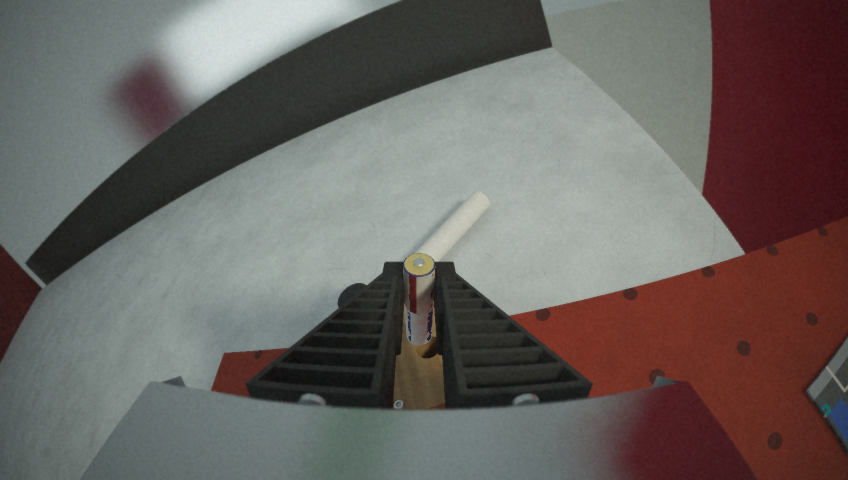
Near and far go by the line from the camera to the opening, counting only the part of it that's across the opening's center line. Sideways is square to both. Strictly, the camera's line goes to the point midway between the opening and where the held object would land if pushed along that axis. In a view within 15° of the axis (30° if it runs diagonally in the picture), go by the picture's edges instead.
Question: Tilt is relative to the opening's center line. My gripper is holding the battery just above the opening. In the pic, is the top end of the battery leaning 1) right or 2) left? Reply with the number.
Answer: 1
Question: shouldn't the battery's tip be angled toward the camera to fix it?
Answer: yes
